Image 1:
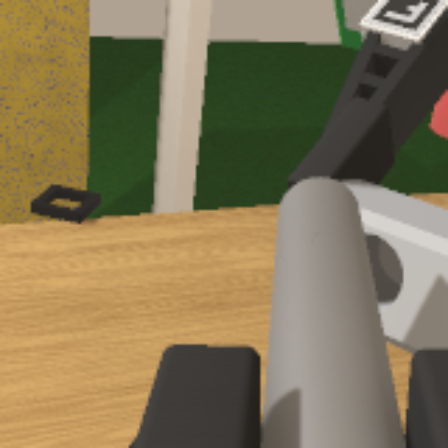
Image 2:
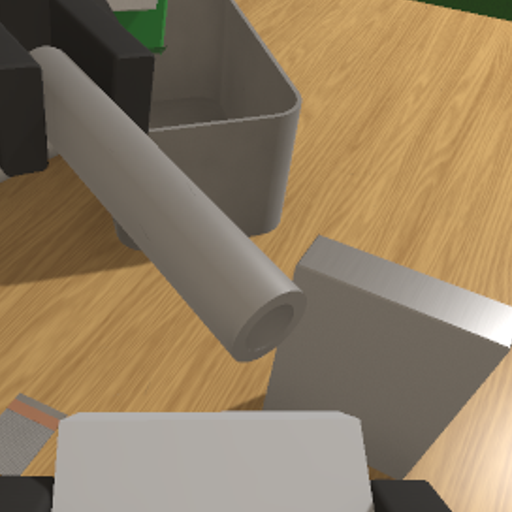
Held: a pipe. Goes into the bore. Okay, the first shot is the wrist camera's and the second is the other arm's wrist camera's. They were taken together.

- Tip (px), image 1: x=319, y=216
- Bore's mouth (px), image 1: x=365, y=272
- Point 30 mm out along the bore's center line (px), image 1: x=286, y=305
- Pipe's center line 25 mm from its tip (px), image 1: x=322, y=276
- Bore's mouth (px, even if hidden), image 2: x=226, y=433
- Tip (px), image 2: x=269, y=328
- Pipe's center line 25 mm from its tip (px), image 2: x=183, y=235
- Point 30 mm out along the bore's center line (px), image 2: x=219, y=288
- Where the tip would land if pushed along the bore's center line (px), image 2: x=276, y=405
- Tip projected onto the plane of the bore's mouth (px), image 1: x=352, y=207
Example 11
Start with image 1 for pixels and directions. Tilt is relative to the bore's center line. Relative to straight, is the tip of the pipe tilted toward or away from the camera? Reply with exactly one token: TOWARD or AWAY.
AWAY
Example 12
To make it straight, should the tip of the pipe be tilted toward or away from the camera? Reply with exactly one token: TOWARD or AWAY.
TOWARD
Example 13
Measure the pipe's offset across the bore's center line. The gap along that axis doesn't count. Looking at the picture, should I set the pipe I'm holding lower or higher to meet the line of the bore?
lower
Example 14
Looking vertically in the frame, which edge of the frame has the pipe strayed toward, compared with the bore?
The top edge
